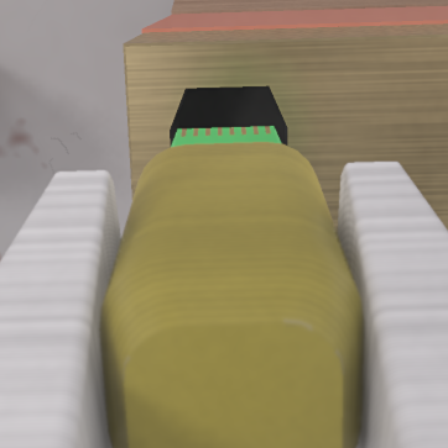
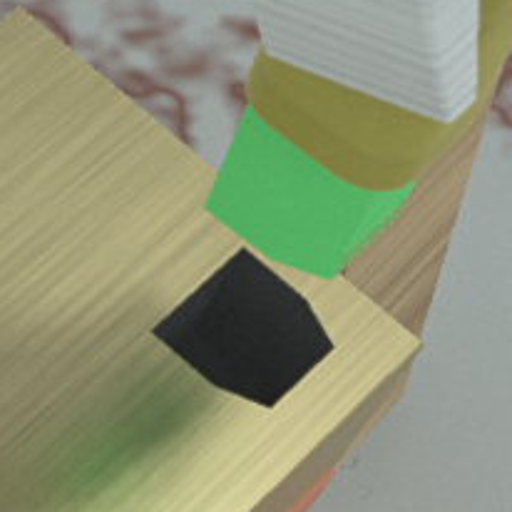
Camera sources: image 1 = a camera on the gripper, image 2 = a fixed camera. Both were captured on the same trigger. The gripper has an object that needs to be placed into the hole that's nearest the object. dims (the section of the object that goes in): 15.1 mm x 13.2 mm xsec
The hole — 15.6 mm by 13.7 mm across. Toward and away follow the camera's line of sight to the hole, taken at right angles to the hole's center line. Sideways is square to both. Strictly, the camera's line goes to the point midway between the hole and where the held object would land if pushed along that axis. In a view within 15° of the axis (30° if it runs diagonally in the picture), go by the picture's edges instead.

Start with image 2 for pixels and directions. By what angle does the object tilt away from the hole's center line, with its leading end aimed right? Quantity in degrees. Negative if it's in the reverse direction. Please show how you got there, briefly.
Leading end at x=306, y=207
10 mm back along its center line: x=337, y=142
If it were straight, that would be at x=345, y=145
The difference has a component of 8.3 px left
At about 11.23 px/mm, that's 8.3 / 11.23 = 0.7 mm
Its rear end leans asin(0.7 / 10) = 4° that way, so its leading end points right
So: +4
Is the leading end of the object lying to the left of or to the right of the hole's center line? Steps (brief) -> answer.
Leading end at x=306, y=207, hole at x=249, y=332
Gap along the axis ≈ 20.3 mm
Pushed straight in, it lands at x=233, y=323
Its miss has a component of 18.6 px left
Scale that way ≈ 10.25 px/mm
Offset = 18.6 / 10.25 = 1.8 mm
So: left
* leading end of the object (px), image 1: x=227, y=184
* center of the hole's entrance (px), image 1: x=228, y=139
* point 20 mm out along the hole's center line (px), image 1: x=223, y=168
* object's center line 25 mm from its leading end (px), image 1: x=229, y=263
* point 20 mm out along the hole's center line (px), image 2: x=322, y=219
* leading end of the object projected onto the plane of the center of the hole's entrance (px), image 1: x=231, y=152
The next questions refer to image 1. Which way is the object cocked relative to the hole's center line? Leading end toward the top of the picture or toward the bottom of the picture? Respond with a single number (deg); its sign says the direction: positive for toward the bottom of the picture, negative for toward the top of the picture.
-4
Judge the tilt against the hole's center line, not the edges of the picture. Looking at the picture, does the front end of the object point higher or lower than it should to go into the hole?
higher
